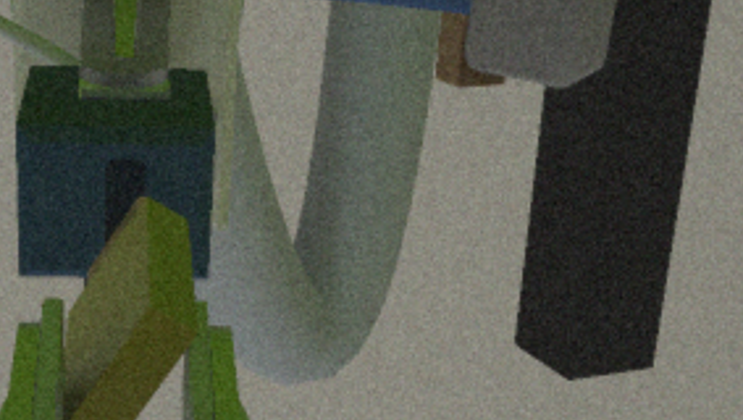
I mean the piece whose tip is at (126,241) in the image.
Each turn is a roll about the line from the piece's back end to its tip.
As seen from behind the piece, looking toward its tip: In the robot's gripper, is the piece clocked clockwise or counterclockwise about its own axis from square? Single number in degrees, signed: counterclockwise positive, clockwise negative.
-31
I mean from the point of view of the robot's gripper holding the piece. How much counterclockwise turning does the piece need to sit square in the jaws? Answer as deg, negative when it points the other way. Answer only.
+31
